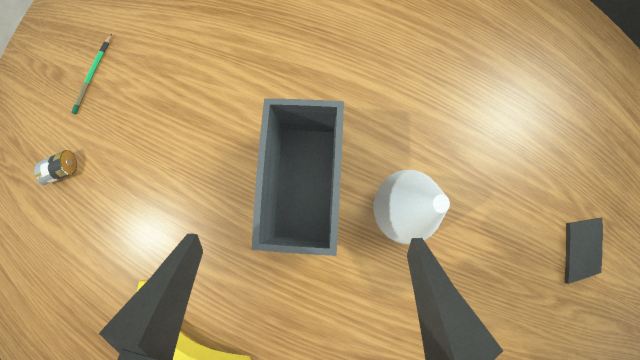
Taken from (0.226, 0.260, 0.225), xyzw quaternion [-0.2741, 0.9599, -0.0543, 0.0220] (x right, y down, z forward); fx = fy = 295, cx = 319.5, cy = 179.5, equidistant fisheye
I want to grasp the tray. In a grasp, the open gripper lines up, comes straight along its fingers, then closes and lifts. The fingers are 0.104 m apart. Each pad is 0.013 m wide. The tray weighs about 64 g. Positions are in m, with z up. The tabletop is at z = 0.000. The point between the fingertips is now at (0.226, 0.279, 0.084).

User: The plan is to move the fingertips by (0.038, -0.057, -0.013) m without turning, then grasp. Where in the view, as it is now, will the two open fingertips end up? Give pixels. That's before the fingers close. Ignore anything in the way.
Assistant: (210, 119) and (393, 119)

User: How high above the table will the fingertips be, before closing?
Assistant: 0.071 m

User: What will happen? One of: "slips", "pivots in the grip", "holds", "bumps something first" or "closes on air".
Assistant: closes on air

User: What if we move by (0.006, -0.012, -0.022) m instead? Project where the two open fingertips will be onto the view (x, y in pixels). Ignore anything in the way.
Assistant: (217, 215) and (400, 218)
